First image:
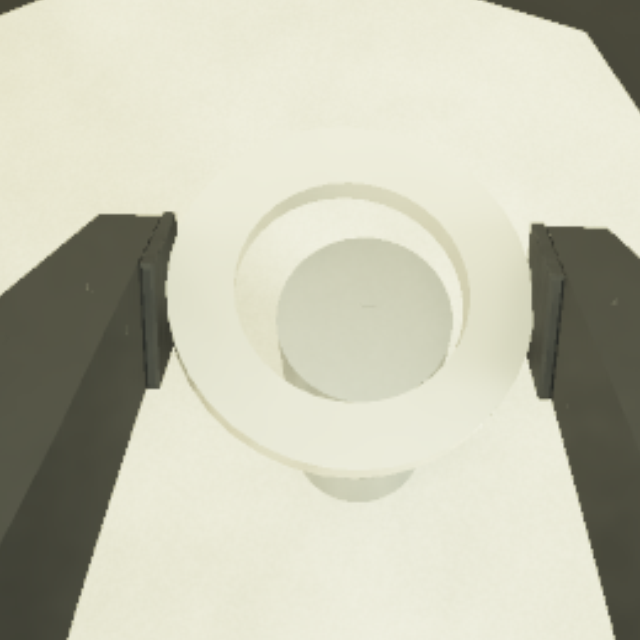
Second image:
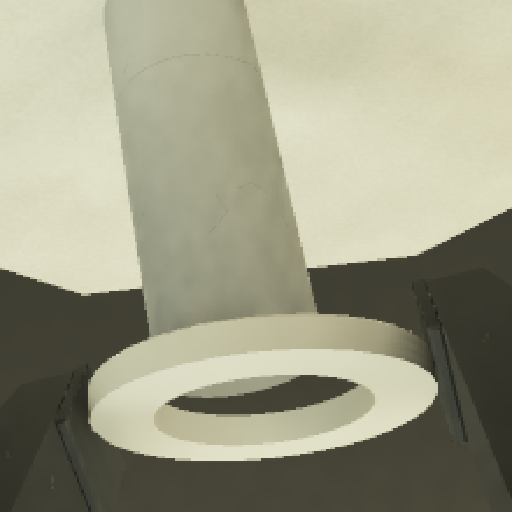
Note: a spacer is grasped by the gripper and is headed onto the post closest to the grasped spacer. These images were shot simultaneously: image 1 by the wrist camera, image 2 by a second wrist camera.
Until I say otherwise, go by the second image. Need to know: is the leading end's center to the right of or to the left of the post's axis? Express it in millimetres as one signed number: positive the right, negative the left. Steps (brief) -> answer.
Leading end at [261, 380], post at [241, 365]
Gap along the axis ≈ 2.2 mm
Pushed straight on, it lands at [257, 364]
Its miss has a component of 16.1 px to the right
Scale that way ≈ 8.1 px/mm
Offset = 16.1 / 8.1 = 2.0 mm
=> +2.0

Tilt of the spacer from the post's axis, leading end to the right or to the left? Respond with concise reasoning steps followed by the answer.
Leading end at [261, 380]
10 mm back along its center line: [269, 458]
If it were straight, that would be at [277, 457]
The difference has a component of 8.1 px to the left
At about 8.34 px/mm, that's 8.1 / 8.34 = 1.0 mm
Its rear end leans asin(1.0 / 10) = 6° that way, so its leading end points to the right
=> right

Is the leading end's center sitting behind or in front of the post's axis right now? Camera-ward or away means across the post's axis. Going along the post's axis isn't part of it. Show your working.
The second image: leading end at [261, 380], post at [241, 365]
The first image: leading end at [349, 301], post at [364, 317]
Let g be the gap along the axis, d the offset away from the second image's camera, and s the offset to the right in the second image
s ≈ 2.0 mm
In the second image it looks 2.4 mm out along the axis: 0.93 g + 0.36 d = 2.4
In the first image it looks 1.8 mm out along the axis: 0.36 g + 0.93 d + 0.1 s = 1.8
Solving: g = 2.3 mm, d = 0.8 mm
=> behind
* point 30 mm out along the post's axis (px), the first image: [370, 205]
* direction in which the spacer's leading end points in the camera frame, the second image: [-0.10, -0.91, 0.41]
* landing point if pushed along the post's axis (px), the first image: [349, 308]
